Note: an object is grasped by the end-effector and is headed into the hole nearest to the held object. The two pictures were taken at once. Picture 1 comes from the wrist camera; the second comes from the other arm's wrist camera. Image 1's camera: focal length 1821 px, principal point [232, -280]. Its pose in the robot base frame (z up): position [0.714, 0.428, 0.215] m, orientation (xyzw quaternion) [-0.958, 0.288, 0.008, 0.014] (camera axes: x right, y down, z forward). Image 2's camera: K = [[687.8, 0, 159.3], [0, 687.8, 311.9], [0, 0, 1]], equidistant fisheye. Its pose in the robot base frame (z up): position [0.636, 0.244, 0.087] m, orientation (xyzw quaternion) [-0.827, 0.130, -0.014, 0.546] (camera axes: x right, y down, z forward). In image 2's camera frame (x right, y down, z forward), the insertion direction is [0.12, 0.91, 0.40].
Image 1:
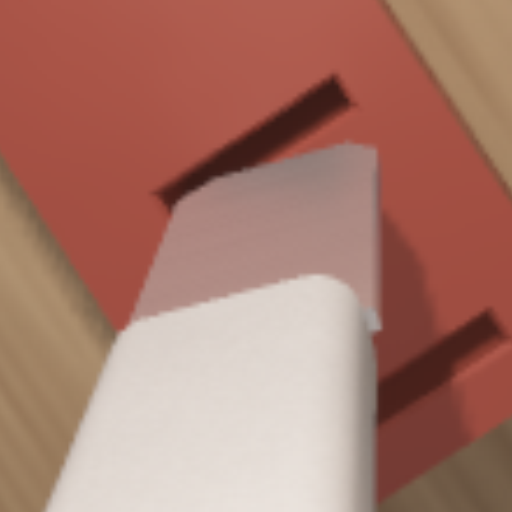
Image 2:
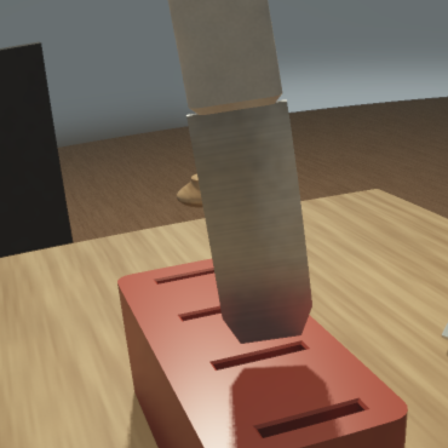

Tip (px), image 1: [282, 164]
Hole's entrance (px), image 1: [255, 152]
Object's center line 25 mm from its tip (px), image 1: [269, 230]
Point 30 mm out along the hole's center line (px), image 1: [252, 216]
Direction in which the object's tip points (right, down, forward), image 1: [0.08, -0.02, 1.00]
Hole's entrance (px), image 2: [260, 355]
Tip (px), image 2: [270, 338]
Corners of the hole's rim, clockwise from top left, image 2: [212, 362], [300, 341], [306, 348], [217, 369]
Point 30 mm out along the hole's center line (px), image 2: [252, 244]
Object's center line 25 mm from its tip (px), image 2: [258, 246]
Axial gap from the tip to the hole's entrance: 5.0 mm
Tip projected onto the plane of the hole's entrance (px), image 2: [271, 356]
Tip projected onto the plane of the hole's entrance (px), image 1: [282, 154]
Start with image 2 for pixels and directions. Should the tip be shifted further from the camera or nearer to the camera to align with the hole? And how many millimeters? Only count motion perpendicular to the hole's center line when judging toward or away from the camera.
1.0 mm further
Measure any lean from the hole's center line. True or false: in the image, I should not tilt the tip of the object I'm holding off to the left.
False
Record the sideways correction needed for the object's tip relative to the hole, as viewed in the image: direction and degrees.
Left, 4°
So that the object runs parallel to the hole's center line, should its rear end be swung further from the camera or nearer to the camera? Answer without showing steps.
Further
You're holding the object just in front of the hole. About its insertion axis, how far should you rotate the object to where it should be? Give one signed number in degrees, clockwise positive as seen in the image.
-17°
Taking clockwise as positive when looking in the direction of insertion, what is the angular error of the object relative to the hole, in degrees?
17°
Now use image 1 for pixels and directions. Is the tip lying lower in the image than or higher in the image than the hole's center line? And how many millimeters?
0.3 mm lower
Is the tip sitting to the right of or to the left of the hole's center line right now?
Right
